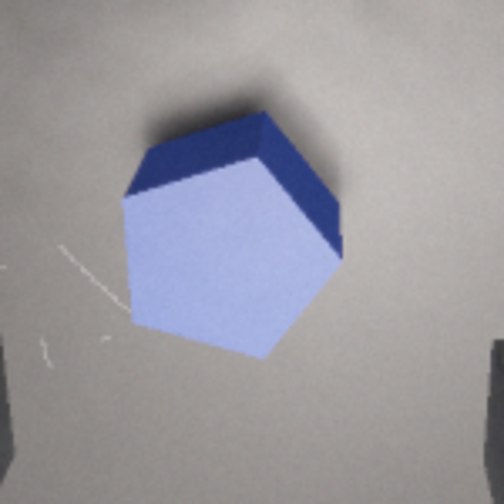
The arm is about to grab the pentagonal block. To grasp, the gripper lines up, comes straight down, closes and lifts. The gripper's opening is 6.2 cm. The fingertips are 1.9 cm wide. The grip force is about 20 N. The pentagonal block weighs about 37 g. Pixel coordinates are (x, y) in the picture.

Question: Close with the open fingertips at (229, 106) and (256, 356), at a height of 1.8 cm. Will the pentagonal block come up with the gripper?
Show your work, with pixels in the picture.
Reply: Way in: clear.
The fingers overlap it by 1.0 cm from their tips.
Width at the pads: 4.7 cm
Once gripped, the pads press on it head-on.
Weight: about 37 g
Center of mass: (230, 231), 0.4 cm horizontally from the middle of where it's gripped
The pads can hold that.
Answer: Yes
